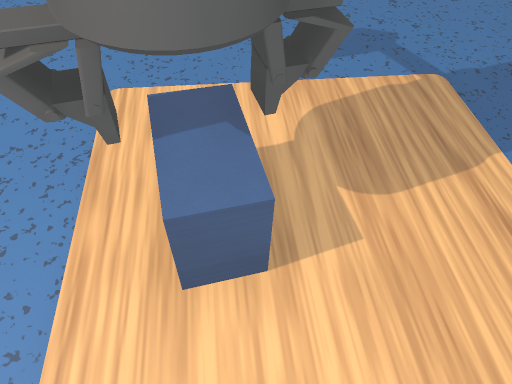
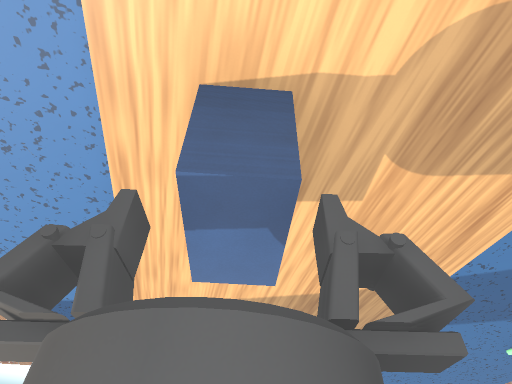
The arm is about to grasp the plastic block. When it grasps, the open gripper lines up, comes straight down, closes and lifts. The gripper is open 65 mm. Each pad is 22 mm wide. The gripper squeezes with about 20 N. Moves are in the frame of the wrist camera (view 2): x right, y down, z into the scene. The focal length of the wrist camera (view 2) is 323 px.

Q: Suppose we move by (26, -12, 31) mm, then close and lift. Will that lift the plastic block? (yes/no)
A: no
